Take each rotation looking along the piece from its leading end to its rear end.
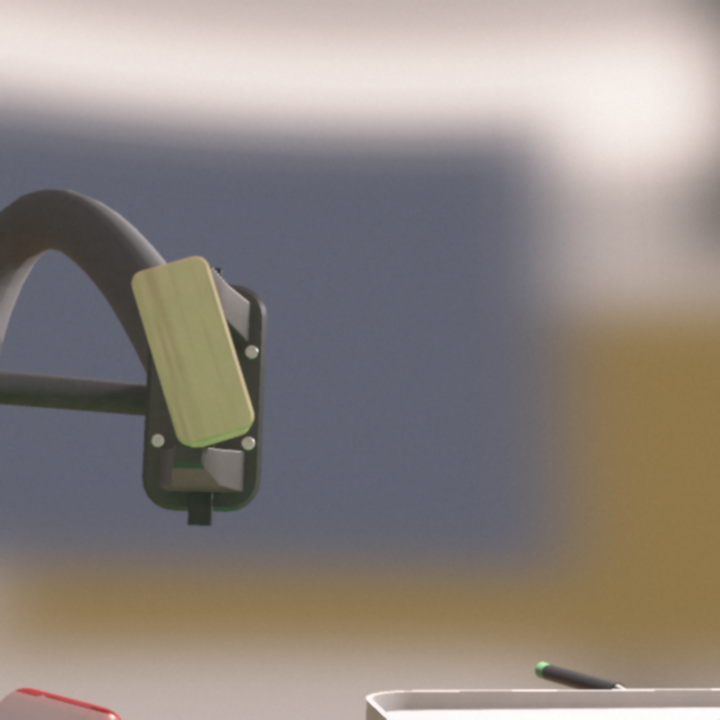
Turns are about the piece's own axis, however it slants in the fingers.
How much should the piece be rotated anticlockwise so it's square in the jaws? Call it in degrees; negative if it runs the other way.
-19

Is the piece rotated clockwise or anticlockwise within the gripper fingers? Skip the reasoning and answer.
Anticlockwise
